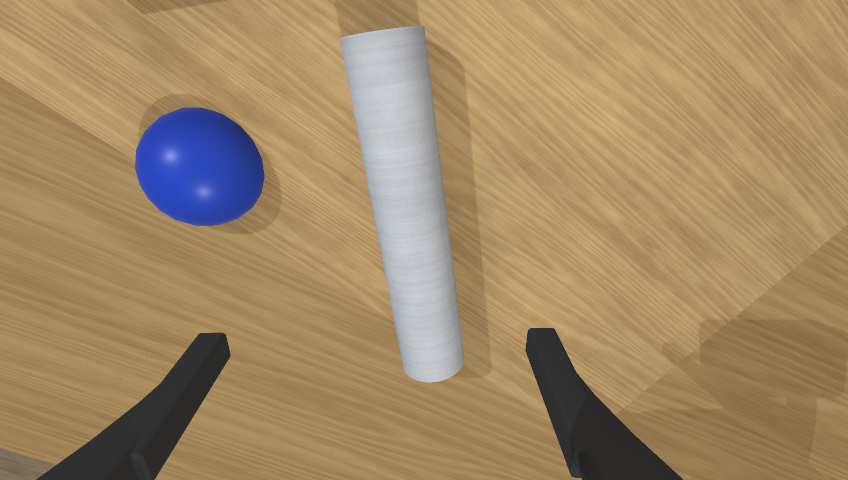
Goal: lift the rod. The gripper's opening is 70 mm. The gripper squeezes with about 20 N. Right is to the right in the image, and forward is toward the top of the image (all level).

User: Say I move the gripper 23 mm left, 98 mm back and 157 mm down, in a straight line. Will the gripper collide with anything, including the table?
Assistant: Yes.
